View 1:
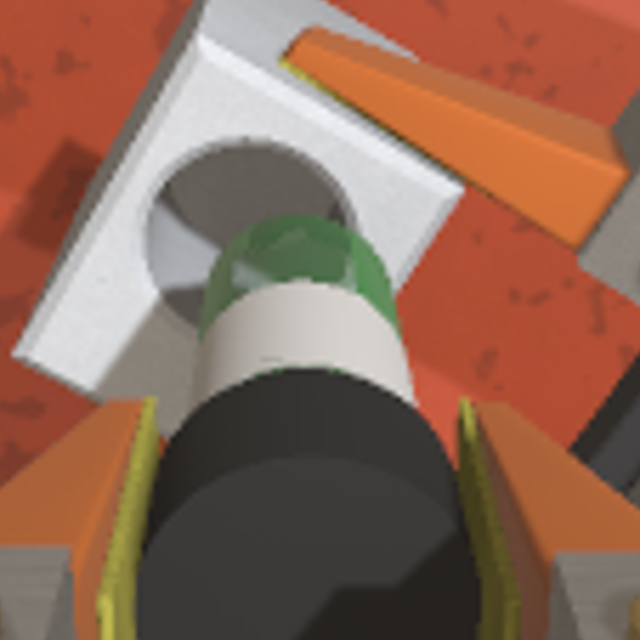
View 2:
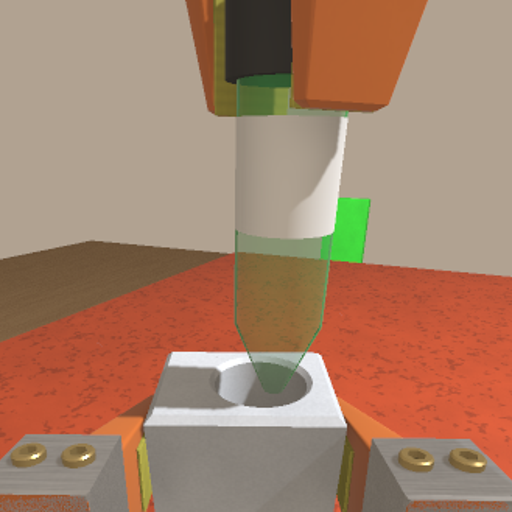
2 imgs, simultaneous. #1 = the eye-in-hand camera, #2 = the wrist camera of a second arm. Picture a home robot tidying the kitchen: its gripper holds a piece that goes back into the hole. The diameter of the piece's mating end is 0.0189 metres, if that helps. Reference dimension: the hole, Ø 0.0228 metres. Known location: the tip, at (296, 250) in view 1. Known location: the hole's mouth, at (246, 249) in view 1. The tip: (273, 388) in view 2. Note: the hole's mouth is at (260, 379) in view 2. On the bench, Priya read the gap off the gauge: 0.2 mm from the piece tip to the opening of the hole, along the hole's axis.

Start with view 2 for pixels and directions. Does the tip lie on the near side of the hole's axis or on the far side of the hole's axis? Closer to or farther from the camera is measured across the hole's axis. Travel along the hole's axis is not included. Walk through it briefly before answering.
View 2: tip at (273, 388), hole at (260, 379)
View 1: tip at (296, 250), hole at (246, 249)
Let g be the gap along the axis, d the offset away from view 2's camera, and s the offset to the right in view 2
s ≈ 3.1 mm
In view 2 it looks -2.2 mm out along the axis: 0.87 g + 0.5 d - 0.01 s = -2.2
In view 1 it looks 5.5 mm across the axis (right is positive): -0.88 d + 0.48 s = 5.5
Solving: g = 0.1 mm, d = -4.6 mm
So: Near side
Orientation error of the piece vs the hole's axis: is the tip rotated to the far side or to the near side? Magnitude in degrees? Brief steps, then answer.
If it were straight, the piece would be seen about 59° from end-on
It's seen about 58° from end-on
Its tail end leans 59 - 58 = 1° to the near side, so its tip points to the far side
So: 1° to the far side
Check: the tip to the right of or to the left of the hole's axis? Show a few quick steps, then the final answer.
Tip at (273, 388), hole at (260, 379)
Gap along the axis ≈ 0.2 mm
Pushed straight in, it lands at (273, 389)
Its miss has a component of 12.9 px right
Scale that way ≈ 4.15 px/mm
Offset = 12.9 / 4.15 = 3.1 mm
So: Right
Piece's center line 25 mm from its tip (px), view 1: (299, 334)
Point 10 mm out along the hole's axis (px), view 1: (243, 280)
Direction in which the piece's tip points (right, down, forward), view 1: [0.00, -0.37, 0.93]
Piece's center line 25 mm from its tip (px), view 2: (280, 285)
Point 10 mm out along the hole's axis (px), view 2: (262, 342)
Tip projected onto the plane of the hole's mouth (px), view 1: (296, 250)
